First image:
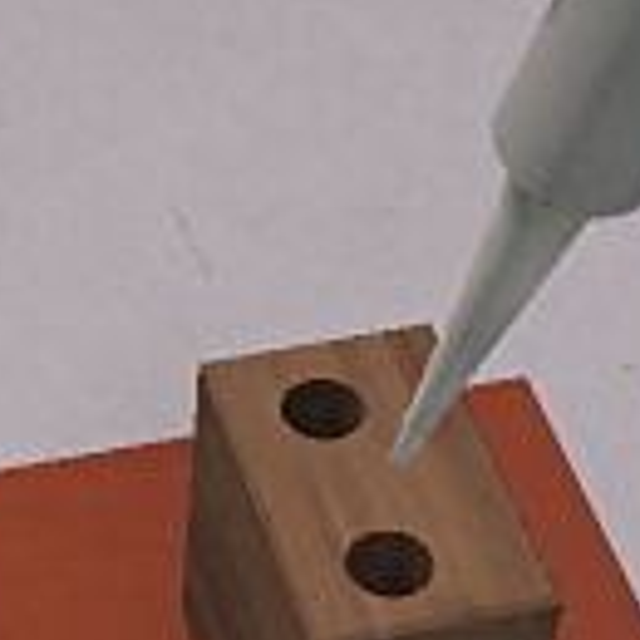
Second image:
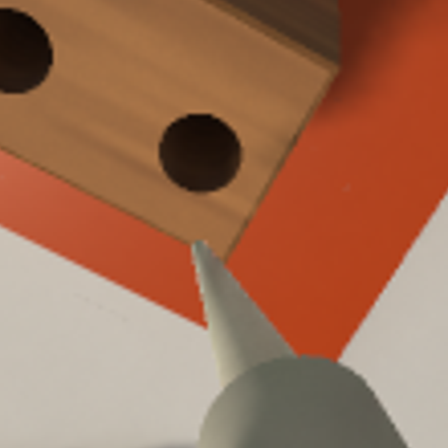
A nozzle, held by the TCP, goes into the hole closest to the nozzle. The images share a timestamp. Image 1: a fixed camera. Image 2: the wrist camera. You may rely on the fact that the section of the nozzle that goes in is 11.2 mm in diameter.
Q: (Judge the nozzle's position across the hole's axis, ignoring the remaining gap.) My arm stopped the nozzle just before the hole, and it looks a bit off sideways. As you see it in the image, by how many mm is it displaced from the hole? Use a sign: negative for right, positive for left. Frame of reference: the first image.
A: +1 mm

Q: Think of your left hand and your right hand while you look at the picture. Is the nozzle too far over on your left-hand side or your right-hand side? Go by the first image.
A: It's too far over on the left-hand side.

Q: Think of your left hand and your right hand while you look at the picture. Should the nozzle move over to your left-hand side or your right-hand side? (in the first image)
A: It should move over to the right-hand side.

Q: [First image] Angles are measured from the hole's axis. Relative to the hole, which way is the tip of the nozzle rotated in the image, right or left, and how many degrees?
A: Left, 13 degrees

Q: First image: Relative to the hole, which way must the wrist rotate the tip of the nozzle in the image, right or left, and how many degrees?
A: Right, 13 degrees

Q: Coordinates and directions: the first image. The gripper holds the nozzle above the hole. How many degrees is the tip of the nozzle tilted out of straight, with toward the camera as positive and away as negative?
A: -5°

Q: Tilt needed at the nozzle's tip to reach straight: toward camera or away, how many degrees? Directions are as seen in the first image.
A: Toward, 5°

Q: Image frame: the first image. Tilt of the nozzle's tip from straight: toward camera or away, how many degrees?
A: Away, 5°

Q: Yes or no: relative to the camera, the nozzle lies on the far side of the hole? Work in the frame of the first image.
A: No
